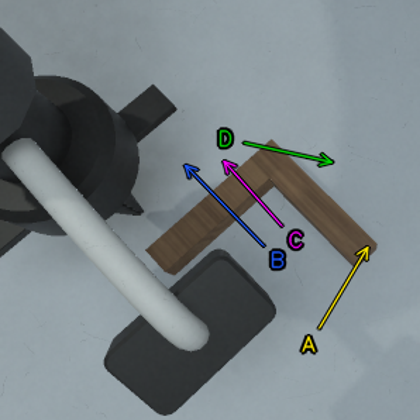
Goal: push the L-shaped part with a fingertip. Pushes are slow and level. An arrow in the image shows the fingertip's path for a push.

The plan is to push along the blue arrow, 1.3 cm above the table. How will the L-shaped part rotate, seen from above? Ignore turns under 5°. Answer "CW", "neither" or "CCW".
CW
